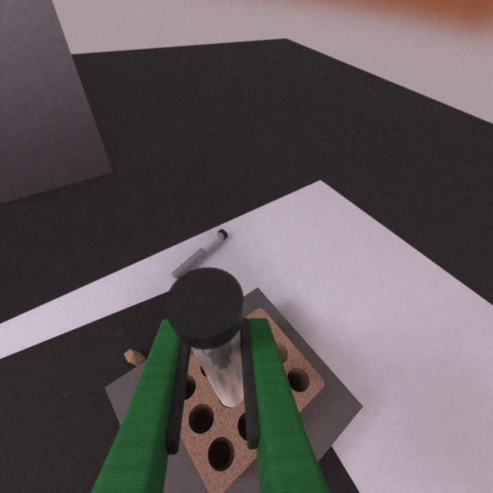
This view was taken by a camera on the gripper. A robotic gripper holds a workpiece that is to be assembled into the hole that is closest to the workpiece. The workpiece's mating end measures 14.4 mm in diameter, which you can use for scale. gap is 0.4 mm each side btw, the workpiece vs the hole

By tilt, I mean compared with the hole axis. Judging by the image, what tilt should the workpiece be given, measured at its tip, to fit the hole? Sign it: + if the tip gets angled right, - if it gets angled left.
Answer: -6°

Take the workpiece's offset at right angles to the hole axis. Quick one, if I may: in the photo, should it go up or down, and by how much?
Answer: Up, 4 mm
